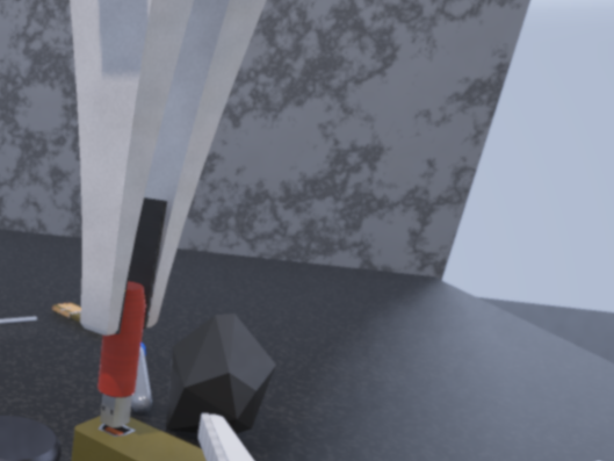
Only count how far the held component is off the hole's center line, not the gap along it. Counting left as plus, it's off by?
0.9 mm
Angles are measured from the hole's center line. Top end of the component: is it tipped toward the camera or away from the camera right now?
toward
